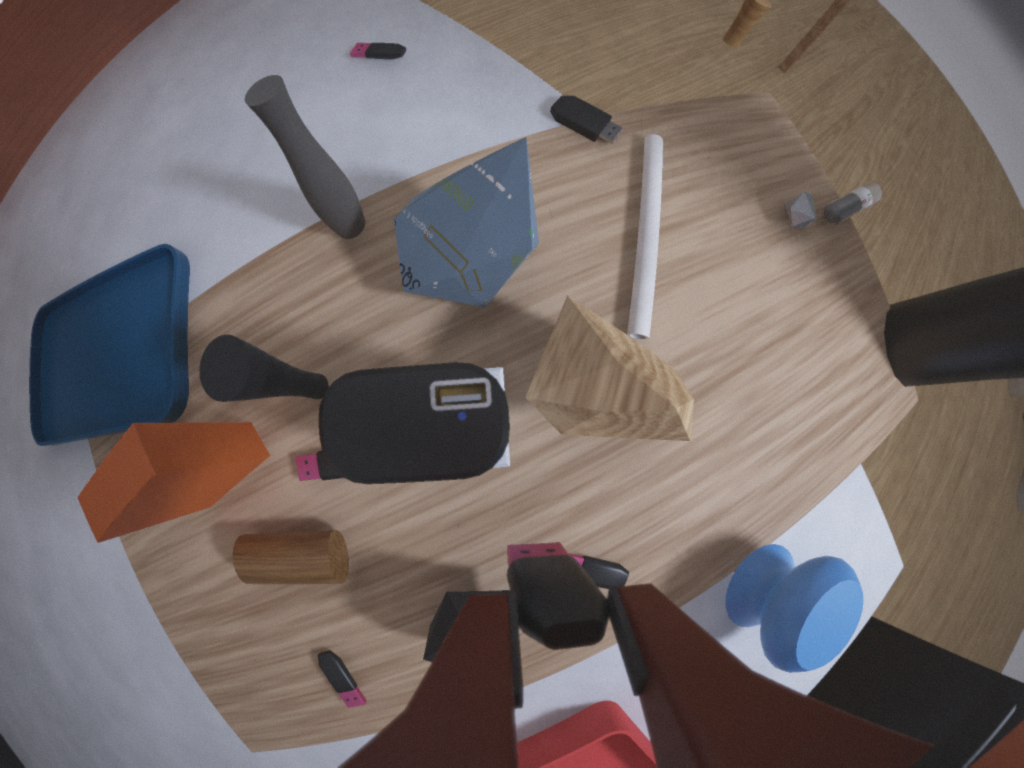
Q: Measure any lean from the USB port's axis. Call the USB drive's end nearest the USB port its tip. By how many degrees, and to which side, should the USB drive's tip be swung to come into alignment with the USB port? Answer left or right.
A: 2 degrees, right
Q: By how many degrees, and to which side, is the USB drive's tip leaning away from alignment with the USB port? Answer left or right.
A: 2 degrees, left
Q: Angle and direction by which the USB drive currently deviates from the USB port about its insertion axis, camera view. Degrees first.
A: 4° clockwise
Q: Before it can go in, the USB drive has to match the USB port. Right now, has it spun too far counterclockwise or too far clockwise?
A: clockwise
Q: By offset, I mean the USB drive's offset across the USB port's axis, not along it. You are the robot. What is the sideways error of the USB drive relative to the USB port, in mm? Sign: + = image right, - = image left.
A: +16.5 mm
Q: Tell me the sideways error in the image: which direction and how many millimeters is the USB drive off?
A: Right, 16.5 mm
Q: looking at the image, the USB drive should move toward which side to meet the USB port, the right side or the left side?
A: the left side
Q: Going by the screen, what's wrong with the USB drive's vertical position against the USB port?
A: It's low
